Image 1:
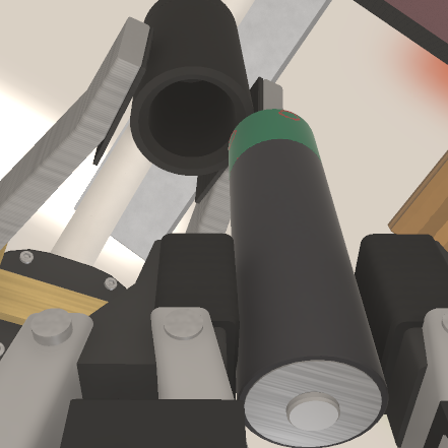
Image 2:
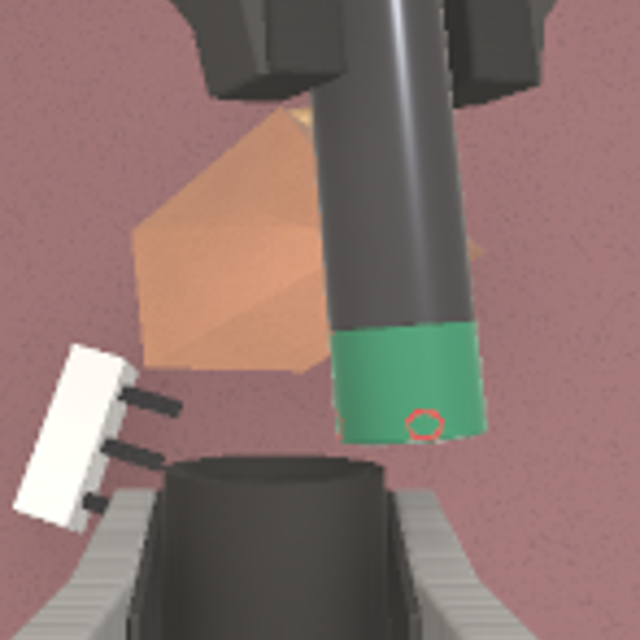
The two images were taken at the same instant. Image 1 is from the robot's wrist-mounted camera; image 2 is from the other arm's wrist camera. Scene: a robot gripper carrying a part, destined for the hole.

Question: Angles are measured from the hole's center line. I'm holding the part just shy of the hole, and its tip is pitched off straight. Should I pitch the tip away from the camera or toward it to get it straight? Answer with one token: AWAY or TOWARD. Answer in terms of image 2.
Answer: AWAY

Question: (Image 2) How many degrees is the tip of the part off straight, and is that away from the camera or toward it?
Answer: 2°, toward the camera

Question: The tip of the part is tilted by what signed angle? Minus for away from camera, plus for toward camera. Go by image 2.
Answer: +2°

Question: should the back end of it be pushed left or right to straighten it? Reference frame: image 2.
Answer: right

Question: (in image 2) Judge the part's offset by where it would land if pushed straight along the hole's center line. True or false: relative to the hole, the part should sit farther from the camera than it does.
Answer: False

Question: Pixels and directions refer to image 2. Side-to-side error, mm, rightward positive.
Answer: 16.5 mm

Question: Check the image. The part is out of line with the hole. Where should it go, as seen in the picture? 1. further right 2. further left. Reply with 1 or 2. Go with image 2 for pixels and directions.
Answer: 2
